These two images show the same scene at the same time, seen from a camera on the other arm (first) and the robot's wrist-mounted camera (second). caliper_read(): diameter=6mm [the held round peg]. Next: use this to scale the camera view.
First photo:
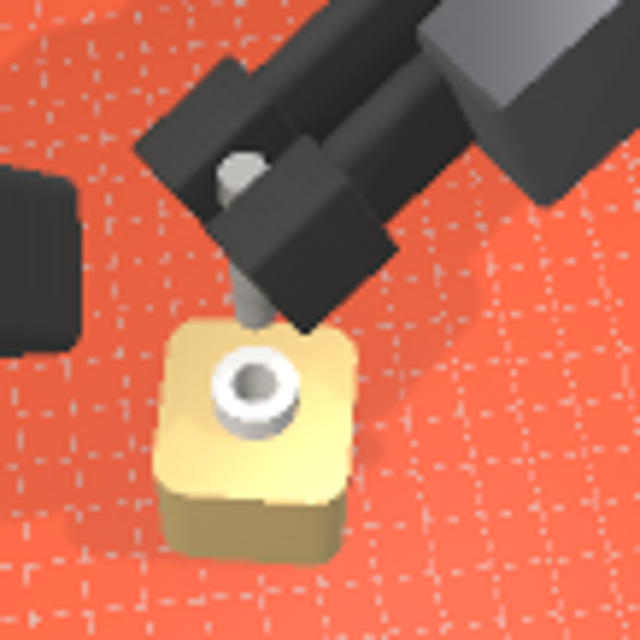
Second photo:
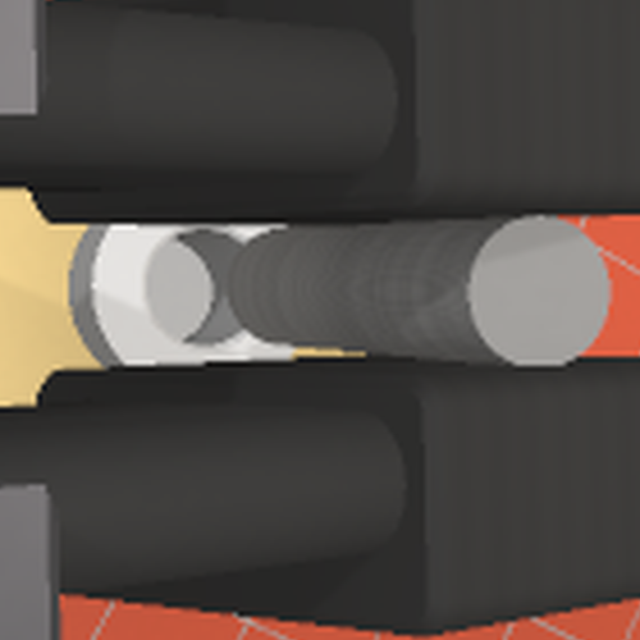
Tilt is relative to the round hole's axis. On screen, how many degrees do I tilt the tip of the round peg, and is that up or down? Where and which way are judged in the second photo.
2°, down
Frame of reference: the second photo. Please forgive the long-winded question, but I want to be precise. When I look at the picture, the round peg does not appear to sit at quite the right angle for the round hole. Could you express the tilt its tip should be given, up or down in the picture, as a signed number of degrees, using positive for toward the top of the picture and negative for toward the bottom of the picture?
-2°
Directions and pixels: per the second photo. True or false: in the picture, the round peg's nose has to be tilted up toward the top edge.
False
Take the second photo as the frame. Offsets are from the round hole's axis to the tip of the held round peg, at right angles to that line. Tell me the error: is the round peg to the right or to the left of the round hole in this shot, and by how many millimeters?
To the left, 1 millimeter
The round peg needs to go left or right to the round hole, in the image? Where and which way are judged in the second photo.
Right
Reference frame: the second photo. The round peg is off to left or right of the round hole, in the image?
Left
